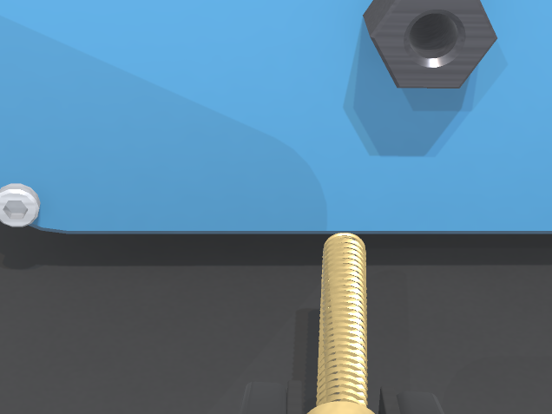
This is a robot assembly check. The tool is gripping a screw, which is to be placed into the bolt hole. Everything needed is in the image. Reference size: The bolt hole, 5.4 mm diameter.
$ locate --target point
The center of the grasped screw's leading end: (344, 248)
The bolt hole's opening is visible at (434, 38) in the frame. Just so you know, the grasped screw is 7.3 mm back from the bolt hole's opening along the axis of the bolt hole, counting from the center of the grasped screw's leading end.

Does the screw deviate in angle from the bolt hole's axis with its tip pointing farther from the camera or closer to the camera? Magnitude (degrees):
1° closer
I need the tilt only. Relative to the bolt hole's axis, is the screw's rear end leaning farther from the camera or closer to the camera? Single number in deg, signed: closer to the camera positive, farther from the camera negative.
-1
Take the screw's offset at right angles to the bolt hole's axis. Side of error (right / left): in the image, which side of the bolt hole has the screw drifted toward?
Left
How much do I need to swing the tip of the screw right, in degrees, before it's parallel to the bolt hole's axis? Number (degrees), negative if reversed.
-7
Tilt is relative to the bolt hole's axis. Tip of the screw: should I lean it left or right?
Left.
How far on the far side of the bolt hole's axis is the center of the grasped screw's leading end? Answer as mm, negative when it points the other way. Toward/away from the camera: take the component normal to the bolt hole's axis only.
18.6
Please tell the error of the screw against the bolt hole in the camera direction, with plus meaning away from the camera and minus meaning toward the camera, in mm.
+18.6 mm
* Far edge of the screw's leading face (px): (350, 264)
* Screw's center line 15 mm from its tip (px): (343, 336)
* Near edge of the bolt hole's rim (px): (429, 16)
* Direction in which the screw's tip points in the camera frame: [0.05, -0.54, 0.84]
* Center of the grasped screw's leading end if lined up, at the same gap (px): (446, 65)
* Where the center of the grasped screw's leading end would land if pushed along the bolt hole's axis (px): (338, 215)
